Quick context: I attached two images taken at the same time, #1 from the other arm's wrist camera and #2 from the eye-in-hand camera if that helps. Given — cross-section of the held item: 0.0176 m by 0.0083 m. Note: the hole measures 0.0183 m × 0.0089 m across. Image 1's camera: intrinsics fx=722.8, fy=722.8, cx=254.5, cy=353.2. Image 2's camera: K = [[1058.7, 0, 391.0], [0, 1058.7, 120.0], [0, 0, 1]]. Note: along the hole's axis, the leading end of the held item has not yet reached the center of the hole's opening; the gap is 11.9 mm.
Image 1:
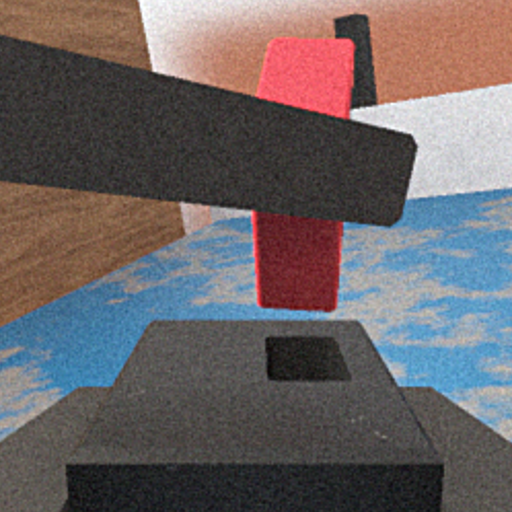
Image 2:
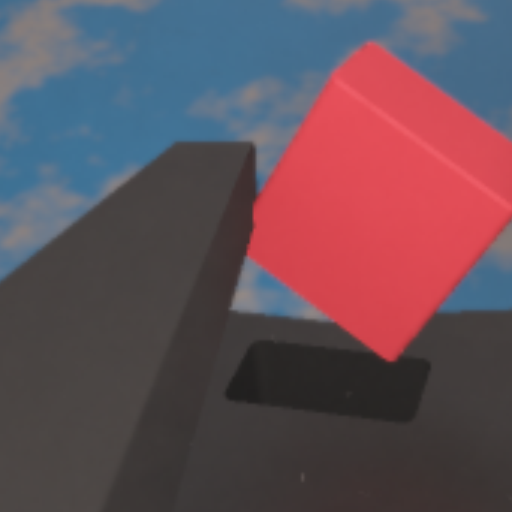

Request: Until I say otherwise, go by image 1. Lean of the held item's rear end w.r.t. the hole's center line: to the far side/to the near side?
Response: near side
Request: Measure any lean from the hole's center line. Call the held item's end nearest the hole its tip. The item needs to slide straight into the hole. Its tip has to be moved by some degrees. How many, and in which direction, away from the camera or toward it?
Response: 33 degrees, toward the camera.
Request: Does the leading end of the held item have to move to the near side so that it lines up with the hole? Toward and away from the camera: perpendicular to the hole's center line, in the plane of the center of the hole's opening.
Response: no
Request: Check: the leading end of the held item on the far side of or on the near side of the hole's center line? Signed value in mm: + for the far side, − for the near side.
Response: -1.0
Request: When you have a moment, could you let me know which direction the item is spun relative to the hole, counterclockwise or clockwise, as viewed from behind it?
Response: Clockwise
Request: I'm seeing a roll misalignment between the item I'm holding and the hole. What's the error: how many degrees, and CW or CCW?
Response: 8° CW
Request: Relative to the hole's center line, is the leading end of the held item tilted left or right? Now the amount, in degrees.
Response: 0 degrees
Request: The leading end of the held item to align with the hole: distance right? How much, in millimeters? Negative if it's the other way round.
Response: 0.3
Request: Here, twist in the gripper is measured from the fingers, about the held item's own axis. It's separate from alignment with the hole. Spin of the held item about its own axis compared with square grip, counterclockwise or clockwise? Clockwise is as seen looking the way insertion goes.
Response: clockwise
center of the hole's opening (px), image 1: (304, 356)
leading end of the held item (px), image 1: (303, 255)
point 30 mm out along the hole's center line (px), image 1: (309, 81)
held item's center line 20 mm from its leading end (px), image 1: (304, 85)
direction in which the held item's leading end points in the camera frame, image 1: [0.05, 0.66, 0.75]
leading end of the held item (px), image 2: (328, 279)
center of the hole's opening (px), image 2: (328, 379)
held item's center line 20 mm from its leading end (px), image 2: (439, 123)
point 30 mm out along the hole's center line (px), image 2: (301, 92)
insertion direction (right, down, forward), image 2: [0.05, 0.89, 0.45]
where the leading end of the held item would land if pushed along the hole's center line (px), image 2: (337, 383)
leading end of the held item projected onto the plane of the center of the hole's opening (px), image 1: (301, 358)
